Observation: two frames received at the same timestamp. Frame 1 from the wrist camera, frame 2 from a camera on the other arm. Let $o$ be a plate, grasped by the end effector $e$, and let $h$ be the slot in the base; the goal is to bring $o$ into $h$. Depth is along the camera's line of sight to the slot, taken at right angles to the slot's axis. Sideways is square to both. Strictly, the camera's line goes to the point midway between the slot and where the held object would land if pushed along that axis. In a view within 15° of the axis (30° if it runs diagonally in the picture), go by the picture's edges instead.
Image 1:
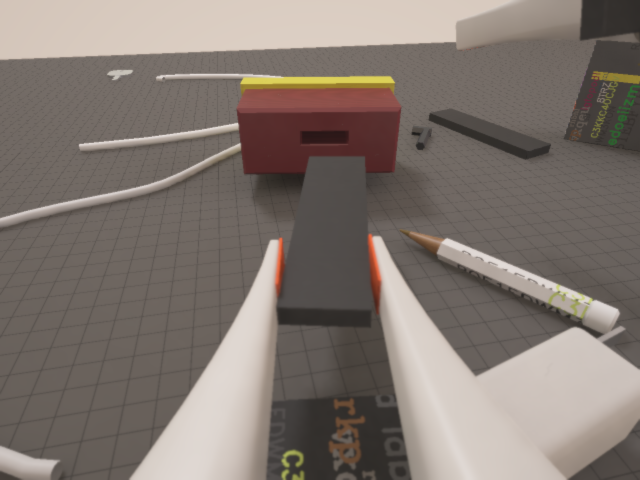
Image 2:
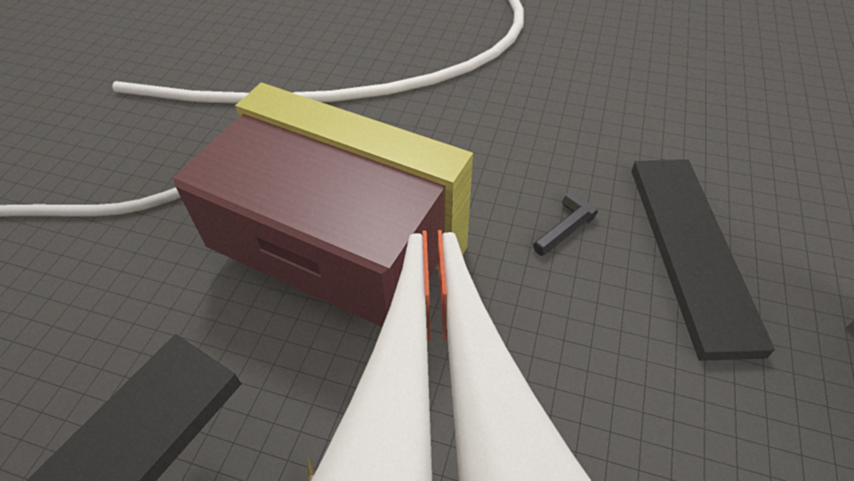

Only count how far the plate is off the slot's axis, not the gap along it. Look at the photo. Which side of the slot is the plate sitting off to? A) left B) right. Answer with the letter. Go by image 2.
B
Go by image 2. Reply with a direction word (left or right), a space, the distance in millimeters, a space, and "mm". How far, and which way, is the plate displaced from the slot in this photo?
right 1 mm
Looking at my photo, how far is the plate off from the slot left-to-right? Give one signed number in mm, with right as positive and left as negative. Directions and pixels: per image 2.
+1 mm
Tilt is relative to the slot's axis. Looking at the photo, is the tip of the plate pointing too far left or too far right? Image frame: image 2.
It's pointing too far right.
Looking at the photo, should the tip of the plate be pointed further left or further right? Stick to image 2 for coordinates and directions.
It should be pointed further left.
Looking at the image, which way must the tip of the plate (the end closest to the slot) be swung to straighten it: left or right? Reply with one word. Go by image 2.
left
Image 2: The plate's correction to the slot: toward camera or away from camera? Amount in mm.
Away from camera, 6 mm.
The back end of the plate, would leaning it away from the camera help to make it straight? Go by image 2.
No
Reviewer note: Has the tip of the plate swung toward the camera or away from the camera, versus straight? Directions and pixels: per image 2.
The tip has swung 3° toward the camera.
